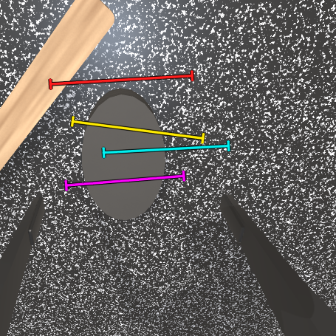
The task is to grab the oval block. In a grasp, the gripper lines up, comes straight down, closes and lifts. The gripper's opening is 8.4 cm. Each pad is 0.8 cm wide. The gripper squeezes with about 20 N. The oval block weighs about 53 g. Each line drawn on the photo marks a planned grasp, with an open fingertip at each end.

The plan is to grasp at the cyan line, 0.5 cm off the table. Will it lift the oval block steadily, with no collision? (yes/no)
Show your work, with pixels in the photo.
Open fingertips: (103, 152) and (228, 145)
Way in: a finger hits the oval block at (103, 164).
Answer: no
